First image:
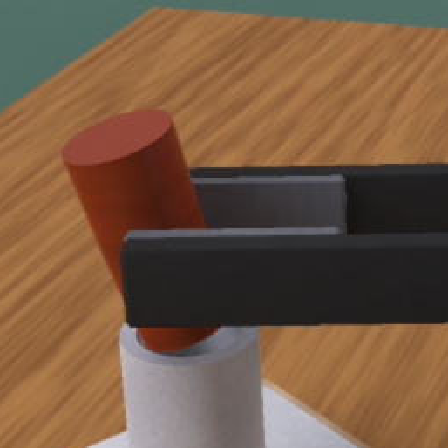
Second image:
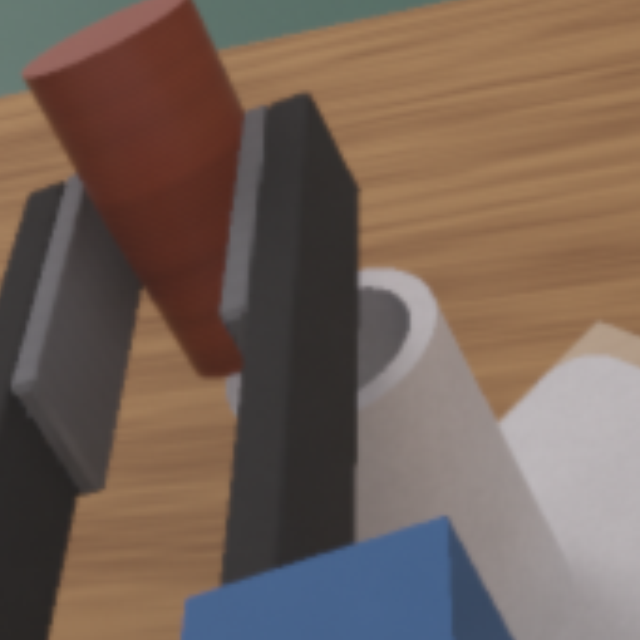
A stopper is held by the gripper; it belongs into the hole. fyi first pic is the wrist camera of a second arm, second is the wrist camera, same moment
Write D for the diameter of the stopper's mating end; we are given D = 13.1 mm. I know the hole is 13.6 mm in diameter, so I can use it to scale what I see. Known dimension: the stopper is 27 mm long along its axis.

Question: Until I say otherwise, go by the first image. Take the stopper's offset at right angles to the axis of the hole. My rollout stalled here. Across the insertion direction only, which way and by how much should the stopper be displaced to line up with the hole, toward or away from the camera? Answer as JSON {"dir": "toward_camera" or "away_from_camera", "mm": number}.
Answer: {"dir": "away_from_camera", "mm": 4.4}
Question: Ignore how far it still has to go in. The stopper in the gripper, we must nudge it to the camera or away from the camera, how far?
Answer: Away from the camera, 4.4 mm.
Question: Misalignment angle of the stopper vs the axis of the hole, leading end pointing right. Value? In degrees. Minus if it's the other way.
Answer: 14
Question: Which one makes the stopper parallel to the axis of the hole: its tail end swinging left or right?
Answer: right
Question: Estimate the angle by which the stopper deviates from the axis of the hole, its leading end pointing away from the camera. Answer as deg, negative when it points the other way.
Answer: 1
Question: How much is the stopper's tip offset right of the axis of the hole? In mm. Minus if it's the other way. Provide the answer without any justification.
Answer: -0.5
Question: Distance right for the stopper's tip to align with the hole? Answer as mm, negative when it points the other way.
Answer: 0.5
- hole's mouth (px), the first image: (189, 330)
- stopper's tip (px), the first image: (185, 324)
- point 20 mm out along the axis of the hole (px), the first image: (179, 185)
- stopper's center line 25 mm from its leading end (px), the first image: (121, 148)
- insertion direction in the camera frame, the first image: [0.04, 0.96, 0.28]
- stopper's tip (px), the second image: (260, 336)
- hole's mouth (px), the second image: (330, 346)
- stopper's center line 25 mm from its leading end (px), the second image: (115, 52)
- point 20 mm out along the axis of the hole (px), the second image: (220, 146)
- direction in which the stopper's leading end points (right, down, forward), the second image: [0.42, 0.89, 0.18]
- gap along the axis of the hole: 3.2 mm
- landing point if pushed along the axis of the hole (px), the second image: (278, 366)
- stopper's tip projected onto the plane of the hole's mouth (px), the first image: (186, 347)
